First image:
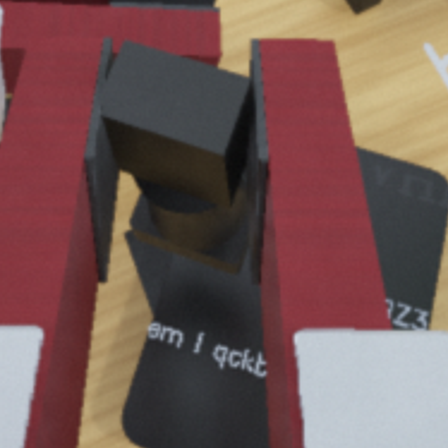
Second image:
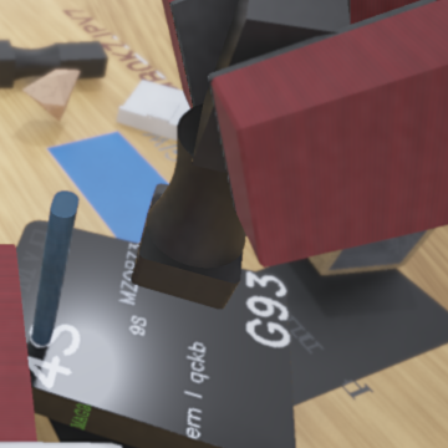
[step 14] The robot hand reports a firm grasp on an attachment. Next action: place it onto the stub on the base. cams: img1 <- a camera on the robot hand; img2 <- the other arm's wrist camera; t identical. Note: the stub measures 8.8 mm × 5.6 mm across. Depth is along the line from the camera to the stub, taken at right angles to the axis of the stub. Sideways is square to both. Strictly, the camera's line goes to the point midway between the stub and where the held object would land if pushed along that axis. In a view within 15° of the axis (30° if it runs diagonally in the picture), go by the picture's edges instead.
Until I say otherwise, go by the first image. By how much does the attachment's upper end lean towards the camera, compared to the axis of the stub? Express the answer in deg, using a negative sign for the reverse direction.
-1
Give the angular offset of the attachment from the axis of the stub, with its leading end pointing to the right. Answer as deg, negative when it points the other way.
4
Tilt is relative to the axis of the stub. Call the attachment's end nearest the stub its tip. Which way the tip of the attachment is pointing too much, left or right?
It points too much to the right.
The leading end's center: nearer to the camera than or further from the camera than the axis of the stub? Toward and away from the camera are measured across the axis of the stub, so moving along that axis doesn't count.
Nearer
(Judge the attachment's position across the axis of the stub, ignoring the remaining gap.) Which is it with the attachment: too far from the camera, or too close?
Too close to the camera, 23 mm.
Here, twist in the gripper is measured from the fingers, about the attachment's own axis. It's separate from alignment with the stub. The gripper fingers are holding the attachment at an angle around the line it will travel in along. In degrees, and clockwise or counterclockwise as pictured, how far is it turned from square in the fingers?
20 degrees, clockwise
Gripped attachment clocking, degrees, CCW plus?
-20°
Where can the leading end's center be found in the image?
(201, 213)
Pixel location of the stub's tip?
(285, 108)
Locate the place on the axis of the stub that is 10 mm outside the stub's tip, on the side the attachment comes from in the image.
(290, 88)
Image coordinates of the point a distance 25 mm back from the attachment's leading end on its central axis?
(189, 167)
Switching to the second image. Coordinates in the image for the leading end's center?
(182, 257)
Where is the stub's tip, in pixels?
(64, 203)
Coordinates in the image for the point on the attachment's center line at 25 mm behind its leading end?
(225, 159)
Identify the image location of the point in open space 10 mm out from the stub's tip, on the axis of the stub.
(70, 167)
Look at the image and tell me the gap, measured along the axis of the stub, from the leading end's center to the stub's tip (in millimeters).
2 mm
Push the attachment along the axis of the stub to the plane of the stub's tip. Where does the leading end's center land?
(180, 263)
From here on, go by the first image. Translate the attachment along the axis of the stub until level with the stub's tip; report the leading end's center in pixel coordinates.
(201, 215)
